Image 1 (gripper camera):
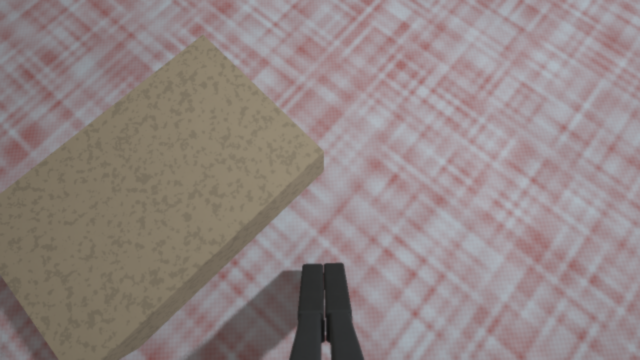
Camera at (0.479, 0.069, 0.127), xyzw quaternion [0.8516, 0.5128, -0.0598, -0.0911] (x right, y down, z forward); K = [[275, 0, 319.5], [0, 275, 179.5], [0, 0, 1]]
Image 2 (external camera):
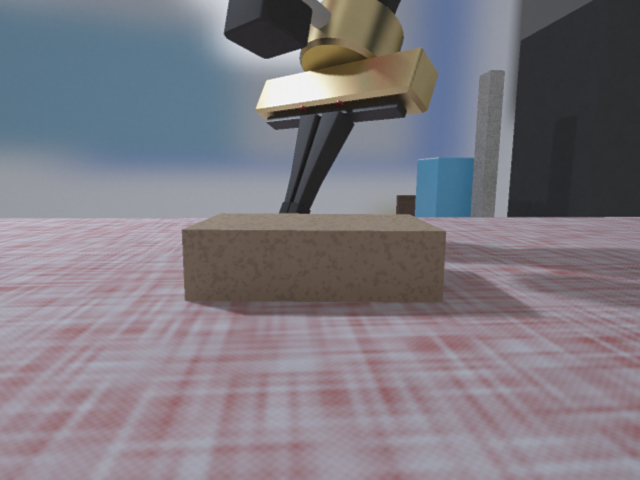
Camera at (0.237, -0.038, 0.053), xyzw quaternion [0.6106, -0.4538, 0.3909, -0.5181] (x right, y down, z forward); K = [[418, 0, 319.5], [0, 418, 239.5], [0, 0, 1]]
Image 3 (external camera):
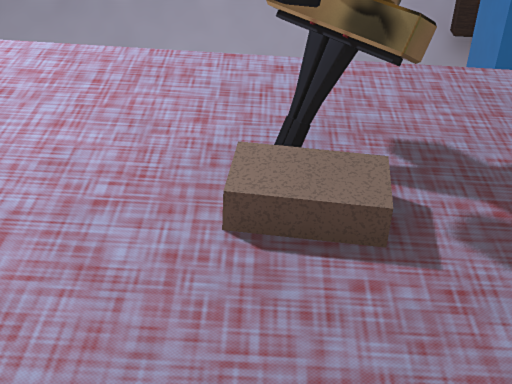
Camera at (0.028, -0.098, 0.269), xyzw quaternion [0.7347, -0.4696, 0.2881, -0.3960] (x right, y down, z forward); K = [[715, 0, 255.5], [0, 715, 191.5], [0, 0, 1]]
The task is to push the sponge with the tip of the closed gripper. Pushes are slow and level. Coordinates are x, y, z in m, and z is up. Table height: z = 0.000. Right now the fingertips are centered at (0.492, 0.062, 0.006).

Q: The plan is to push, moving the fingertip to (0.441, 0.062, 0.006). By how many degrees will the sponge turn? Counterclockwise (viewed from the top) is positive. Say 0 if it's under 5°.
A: 19
